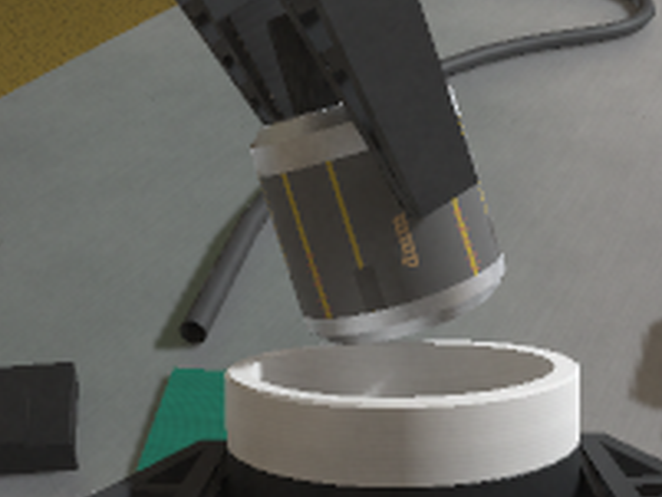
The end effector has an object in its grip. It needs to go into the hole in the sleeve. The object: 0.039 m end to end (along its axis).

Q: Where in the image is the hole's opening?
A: (402, 366)
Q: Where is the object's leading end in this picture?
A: (410, 311)
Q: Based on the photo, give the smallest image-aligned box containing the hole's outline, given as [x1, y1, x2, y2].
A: [249, 342, 555, 397]
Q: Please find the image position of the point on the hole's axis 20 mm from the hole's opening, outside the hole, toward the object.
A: (399, 183)
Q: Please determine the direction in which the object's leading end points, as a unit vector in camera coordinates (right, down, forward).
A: [0.29, 0.96, 0.03]
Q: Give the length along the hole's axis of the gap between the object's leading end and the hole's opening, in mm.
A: 3.9 mm
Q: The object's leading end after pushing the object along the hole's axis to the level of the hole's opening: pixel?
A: (411, 342)
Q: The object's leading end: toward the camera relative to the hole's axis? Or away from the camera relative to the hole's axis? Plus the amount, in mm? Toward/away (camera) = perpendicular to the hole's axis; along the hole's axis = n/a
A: away, 16.7 mm
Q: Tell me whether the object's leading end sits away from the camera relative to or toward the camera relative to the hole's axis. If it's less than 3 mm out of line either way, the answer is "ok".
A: away
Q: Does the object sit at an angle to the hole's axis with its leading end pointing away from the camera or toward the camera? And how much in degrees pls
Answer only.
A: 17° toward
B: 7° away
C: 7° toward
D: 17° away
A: B
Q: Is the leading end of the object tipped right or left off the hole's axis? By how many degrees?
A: right, 16°
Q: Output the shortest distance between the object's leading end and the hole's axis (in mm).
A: 16.8 mm
